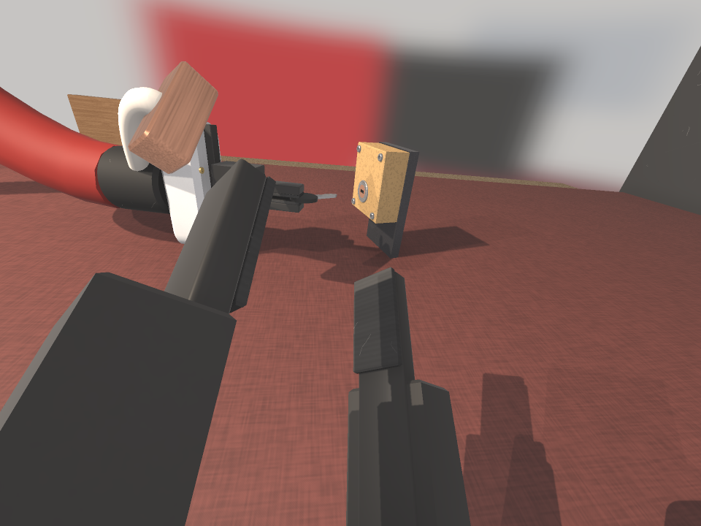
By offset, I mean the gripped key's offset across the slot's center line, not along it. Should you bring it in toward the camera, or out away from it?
Out away from it
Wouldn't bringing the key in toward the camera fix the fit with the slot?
No
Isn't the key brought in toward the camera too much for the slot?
Yes
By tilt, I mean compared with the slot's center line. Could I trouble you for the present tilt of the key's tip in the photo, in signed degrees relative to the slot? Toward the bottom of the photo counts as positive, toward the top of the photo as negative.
-3°
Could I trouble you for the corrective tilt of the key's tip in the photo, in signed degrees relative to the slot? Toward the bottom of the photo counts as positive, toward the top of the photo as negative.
+3°
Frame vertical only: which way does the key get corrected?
Toward the top
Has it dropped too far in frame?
Yes
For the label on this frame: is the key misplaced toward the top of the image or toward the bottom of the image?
Bottom
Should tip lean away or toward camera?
toward
